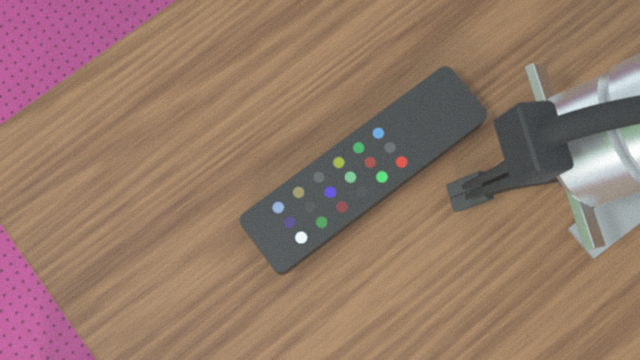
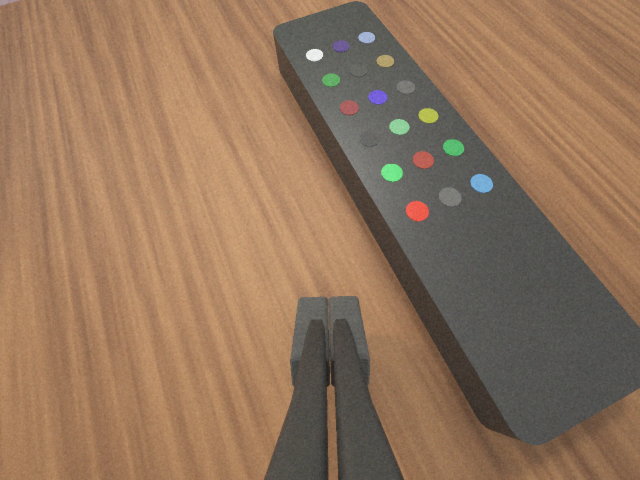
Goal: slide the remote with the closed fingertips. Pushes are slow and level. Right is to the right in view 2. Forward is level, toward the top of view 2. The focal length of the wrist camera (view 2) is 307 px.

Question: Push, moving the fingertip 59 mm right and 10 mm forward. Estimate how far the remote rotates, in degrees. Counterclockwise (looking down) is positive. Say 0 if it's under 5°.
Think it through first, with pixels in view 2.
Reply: The push goes from [328, 308] to [511, 275].
In view 2, it goes mostly right.
The center of mass is at [410, 167]. Projected to the push's height, it's at [409, 171].
The push's line passes below the center of mass.
Pushing right, below the center of mass, turns it counterclockwise.
Answer: 24
